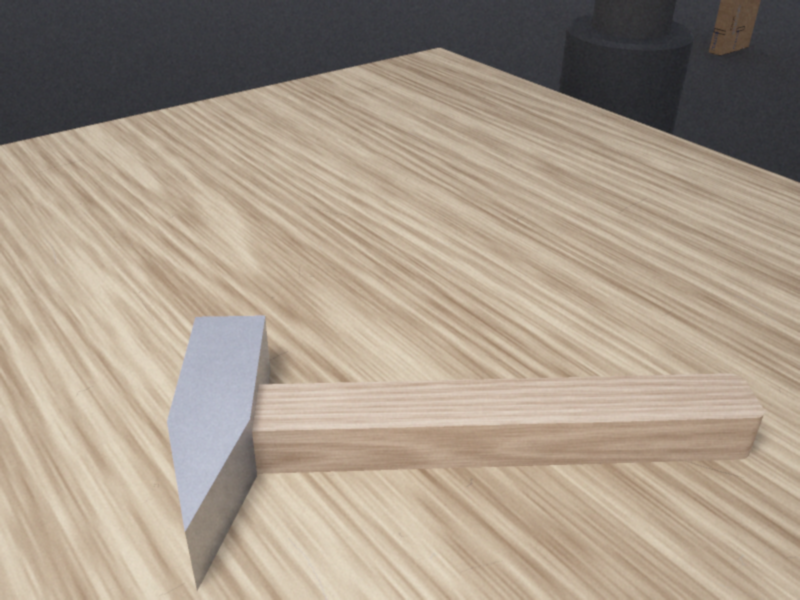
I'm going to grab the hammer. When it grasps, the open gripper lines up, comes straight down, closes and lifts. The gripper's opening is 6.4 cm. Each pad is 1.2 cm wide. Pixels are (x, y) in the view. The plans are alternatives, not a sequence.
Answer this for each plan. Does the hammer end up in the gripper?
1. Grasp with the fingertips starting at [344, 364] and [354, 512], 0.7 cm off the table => Yes.
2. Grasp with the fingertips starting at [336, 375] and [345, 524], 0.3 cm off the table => Yes.
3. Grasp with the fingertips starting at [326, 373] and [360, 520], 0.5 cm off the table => Yes.
